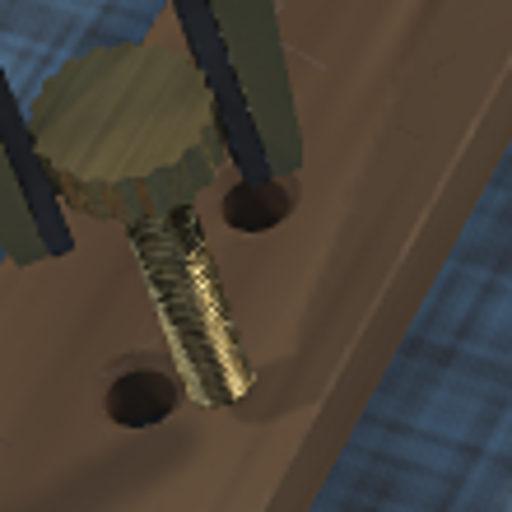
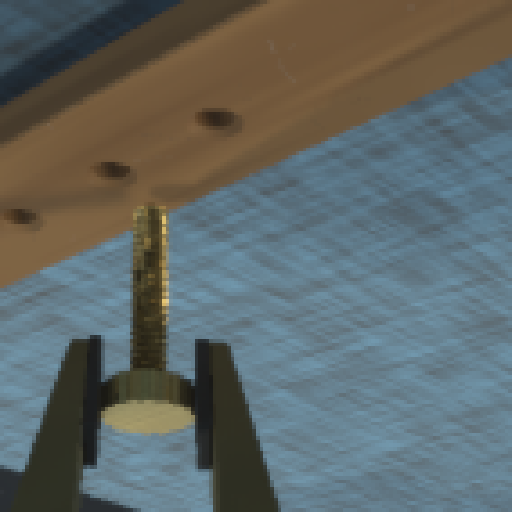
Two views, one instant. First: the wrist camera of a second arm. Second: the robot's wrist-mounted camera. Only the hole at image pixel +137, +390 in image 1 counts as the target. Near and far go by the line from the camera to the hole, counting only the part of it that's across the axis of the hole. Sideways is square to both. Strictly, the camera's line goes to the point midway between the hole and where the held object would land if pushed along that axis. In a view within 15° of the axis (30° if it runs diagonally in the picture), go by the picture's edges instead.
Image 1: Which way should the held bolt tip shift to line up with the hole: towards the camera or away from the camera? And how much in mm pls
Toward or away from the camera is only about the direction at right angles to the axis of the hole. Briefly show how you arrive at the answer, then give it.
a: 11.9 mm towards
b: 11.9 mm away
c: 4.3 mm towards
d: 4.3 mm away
Image 1: tip at (220, 382), hole at (137, 390)
Image 2: tip at (151, 212), hole at (110, 176)
Let g be the gap along the axis, d the offset away from image 1's camera, and s the offset to the right in image 1
s ≈ 5.7 mm
In image 1 it looks -1.5 mm out along the axis: 0.64 g + 0.77 d - 0.01 s = -1.5
In image 2 it looks 4.7 mm out along the axis: 0.87 g - 0.49 d = 4.7
Solving: g = 3.0 mm, d = -4.3 mm
Answer: d
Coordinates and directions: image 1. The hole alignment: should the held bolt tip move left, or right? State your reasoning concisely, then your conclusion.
Tip at (220, 382), hole at (137, 390)
Gap along the axis ≈ 3.0 mm
Pushed straight in, it lands at (229, 407)
Its miss has a component of 79.3 px right
Scale that way ≈ 13.93 px/mm
Offset = 79.3 / 13.93 = 5.7 mm
Answer: left
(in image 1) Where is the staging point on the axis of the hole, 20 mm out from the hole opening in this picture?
(65, 212)
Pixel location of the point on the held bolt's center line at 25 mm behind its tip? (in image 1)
(134, 149)
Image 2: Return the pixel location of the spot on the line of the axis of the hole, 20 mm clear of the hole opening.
(105, 314)
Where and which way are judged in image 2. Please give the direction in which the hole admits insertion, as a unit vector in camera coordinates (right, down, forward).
[0.02, -0.80, 0.60]
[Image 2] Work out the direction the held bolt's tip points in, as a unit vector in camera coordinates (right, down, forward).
[0.02, -0.80, 0.60]
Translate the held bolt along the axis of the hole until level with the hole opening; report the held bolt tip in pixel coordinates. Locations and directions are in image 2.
(151, 192)
